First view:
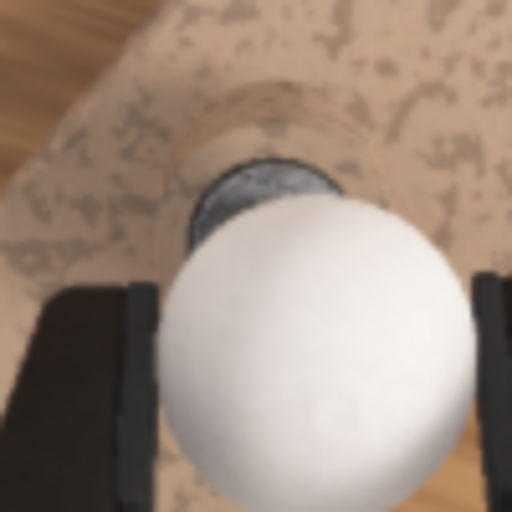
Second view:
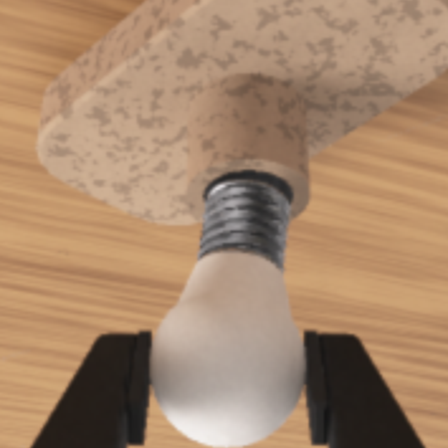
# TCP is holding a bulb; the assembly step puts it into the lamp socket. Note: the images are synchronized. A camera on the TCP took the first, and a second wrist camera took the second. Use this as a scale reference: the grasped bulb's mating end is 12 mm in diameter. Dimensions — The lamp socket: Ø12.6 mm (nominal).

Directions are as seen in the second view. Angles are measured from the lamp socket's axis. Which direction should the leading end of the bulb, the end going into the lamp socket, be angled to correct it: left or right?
left
